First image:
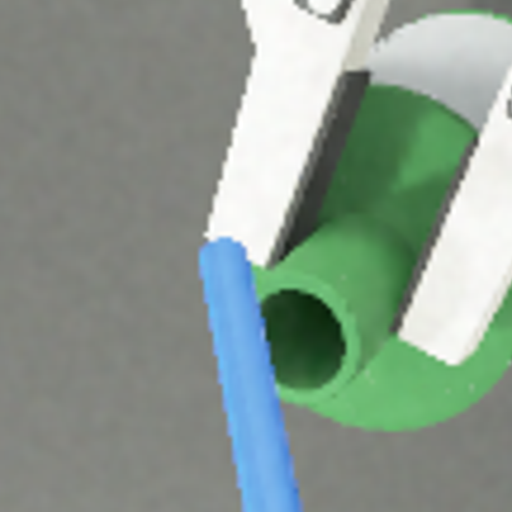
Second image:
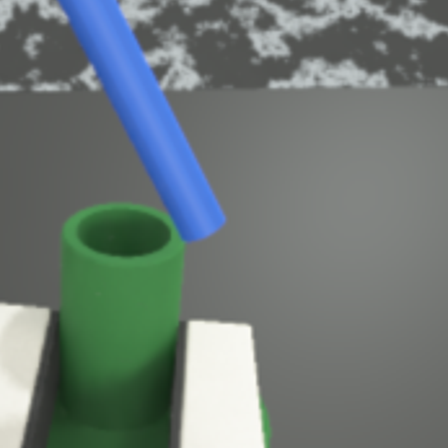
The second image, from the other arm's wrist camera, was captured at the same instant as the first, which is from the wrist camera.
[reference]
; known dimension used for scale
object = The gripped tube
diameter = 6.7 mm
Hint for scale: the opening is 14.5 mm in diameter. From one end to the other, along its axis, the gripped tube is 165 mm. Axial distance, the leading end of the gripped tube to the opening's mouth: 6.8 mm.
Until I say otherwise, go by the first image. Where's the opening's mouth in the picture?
[296, 340]
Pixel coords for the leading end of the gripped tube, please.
[224, 259]
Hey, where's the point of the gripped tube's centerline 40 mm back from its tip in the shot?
[260, 445]
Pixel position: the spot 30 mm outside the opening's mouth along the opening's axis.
[221, 415]
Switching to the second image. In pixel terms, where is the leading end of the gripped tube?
[203, 228]
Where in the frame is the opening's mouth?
[123, 231]
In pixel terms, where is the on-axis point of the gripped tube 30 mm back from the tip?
[105, 37]
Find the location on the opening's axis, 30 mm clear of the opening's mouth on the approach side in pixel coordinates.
[133, 43]
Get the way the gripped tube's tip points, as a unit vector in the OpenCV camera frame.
[0.44, 0.84, 0.30]
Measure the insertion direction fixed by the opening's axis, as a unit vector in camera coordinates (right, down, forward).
[-0.05, 0.87, 0.48]
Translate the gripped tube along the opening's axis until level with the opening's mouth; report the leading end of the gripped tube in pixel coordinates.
[199, 269]
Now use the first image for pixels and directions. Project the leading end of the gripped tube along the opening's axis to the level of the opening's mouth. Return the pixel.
[241, 245]
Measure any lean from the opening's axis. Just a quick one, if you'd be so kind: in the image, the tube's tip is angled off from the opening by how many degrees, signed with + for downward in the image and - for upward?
-17°
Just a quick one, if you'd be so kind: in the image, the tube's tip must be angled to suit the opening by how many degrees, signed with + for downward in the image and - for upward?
+17°
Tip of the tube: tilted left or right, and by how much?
Left by 25°
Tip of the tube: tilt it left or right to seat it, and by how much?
Right by 25°
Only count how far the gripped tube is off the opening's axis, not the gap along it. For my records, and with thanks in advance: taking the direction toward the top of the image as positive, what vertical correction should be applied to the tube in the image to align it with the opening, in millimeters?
-13 mm
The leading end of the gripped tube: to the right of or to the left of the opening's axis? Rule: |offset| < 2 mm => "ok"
Left
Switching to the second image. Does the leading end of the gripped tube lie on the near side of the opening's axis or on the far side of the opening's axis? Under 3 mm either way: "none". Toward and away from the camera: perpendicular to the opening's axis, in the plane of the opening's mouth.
Near side
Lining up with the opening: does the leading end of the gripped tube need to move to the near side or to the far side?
Far side
